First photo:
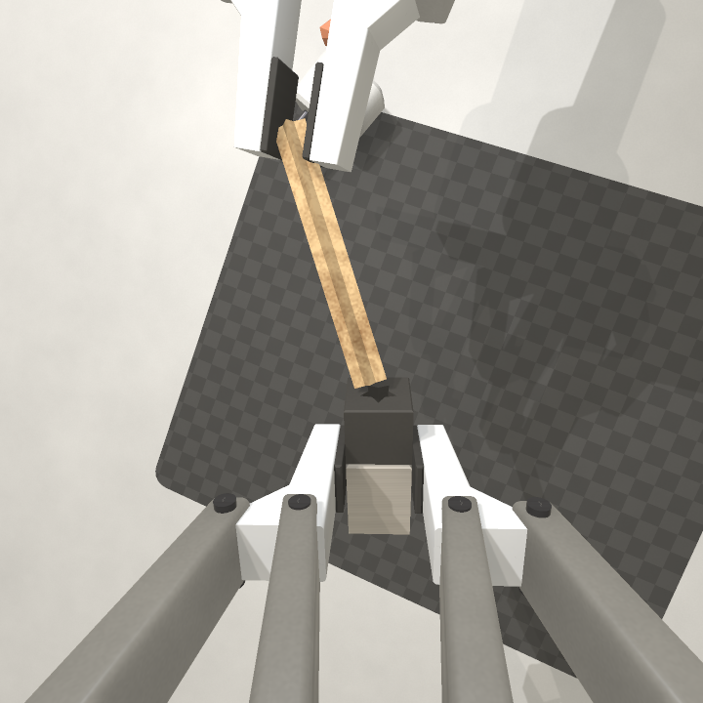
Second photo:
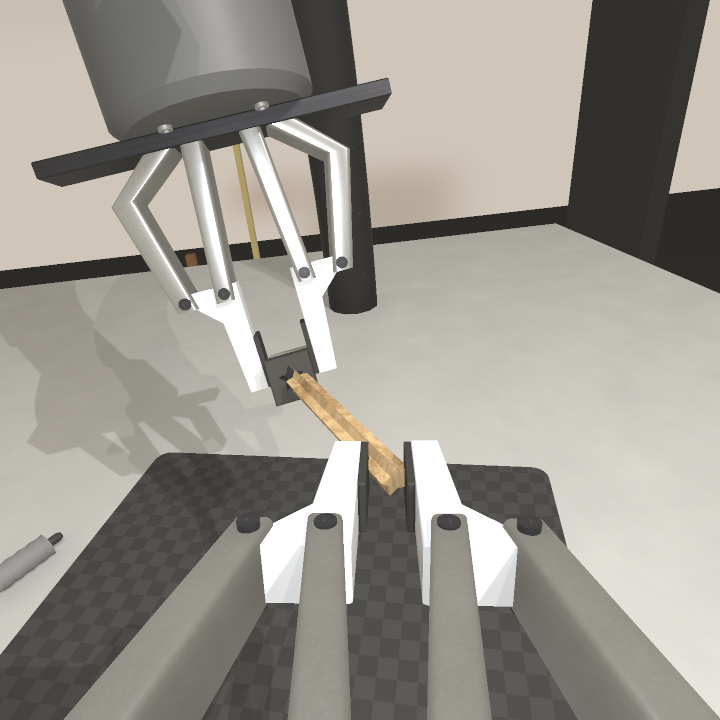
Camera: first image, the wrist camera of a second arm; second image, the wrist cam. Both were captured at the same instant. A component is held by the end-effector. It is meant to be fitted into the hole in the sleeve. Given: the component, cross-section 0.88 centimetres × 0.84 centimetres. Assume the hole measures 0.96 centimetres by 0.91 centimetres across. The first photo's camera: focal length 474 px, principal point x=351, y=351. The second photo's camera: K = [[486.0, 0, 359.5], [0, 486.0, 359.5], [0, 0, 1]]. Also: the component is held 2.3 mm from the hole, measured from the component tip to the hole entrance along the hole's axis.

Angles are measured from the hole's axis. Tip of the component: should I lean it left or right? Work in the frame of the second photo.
Right.
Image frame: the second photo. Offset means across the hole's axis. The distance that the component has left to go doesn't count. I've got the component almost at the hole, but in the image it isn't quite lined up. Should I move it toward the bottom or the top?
top
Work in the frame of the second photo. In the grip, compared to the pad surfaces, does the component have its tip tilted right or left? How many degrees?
left, 31°
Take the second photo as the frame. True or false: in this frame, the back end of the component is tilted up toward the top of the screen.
False
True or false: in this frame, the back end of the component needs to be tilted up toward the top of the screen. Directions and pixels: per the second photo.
True
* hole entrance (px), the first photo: x=378, y=392
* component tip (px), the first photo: x=370, y=383
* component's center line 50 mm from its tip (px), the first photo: x=313, y=200
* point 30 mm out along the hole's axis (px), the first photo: x=377, y=282
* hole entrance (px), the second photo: x=291, y=378
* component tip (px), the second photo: x=297, y=380
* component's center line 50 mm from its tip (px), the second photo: x=360, y=443
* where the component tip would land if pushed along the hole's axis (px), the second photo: x=297, y=379
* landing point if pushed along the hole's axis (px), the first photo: x=371, y=390
